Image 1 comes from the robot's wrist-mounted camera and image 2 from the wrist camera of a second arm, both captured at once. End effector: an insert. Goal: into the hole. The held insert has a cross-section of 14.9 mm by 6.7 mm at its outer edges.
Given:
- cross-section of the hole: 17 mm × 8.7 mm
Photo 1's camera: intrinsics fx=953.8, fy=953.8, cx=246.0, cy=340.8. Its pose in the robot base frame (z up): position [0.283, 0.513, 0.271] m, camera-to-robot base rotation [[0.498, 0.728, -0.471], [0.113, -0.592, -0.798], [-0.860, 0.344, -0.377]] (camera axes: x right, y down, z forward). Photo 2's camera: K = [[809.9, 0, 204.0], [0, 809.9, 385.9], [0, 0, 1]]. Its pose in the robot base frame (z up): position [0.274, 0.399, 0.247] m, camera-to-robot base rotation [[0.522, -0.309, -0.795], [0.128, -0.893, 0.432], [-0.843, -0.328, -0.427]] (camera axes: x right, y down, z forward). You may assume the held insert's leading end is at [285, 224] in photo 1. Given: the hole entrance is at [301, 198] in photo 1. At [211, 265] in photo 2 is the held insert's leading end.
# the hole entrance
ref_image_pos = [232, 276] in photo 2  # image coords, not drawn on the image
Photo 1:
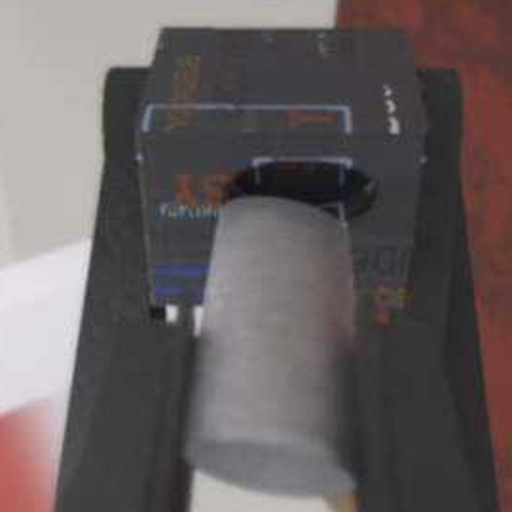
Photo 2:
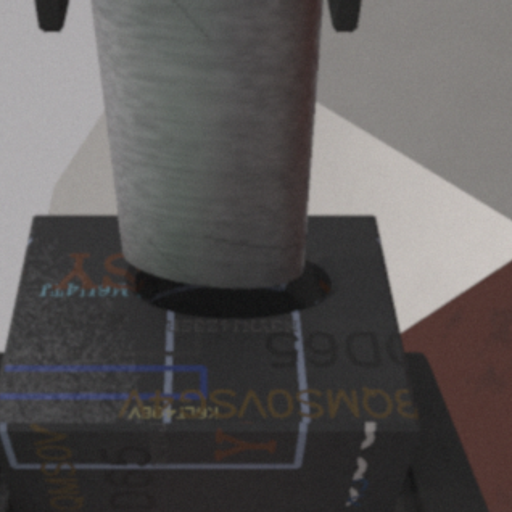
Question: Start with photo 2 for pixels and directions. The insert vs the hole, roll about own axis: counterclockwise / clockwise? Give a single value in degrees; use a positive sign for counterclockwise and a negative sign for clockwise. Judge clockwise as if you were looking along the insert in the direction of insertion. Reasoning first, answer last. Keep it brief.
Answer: Across its leading end, its midline runs from [134, 256] to [292, 275]
Matched to the hole, that would run from [131, 267] to [293, 264]
So it's rolled about 13° clockwise
Final answer: -13

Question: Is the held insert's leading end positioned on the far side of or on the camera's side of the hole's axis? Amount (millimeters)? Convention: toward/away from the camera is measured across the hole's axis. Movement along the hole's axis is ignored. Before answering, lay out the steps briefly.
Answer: Photo 2: leading end at [211, 265], hole at [232, 276]
Photo 1: leading end at [285, 224], hole at [301, 198]
Let g be the gap along the axis, d the offset away from photo 2's camera, and s the offset to the right in photo 2
s ≈ -1.8 mm
In photo 2 it looks 0.8 mm out along the axis: 0.73 g + 0.68 d + 0.01 s = 0.8
In photo 1 it looks 2.8 mm out along the axis: 0.52 g - 0.85 d + 0.07 s = 2.8
Solving: g = 2.8 mm, d = -1.8 mm
Final answer: 1.8 mm to the camera's side

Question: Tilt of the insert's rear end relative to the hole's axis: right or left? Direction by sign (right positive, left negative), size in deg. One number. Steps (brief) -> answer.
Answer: Leading end at [211, 265]
10 mm back along its center line: [208, 155]
If it were straight, that would be at [212, 161]
The difference has a component of 4.5 px left
At about 13.91 px/mm, that's 4.5 / 13.91 = 0.3 mm
Its rear end leans asin(0.3 / 10) = 2° that way, so its leading end points right
Final answer: -2

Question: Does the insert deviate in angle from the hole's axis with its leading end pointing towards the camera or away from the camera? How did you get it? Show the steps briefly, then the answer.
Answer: Leading end at [211, 265]
10 mm back along its center line: [208, 155]
If it were straight, that would be at [212, 161]
The difference has a component of 5.8 px away from the camera
At about 8.26 px/mm, that's 5.8 / 8.26 = 0.7 mm
Its rear end leans asin(0.7 / 10) = 4° that way, so its leading end points towards the camera
Final answer: towards

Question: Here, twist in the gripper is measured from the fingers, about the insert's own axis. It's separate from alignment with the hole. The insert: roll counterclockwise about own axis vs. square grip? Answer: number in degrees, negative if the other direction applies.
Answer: -13
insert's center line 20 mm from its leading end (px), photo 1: [279, 325]
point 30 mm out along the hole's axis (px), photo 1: [306, 374]
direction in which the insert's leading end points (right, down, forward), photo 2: [0.03, 0.69, 0.72]
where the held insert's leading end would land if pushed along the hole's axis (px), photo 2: [211, 290]
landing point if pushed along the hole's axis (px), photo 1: [285, 211]

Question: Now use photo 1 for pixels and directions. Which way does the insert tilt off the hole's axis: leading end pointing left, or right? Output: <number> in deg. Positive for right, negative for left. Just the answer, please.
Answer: 2
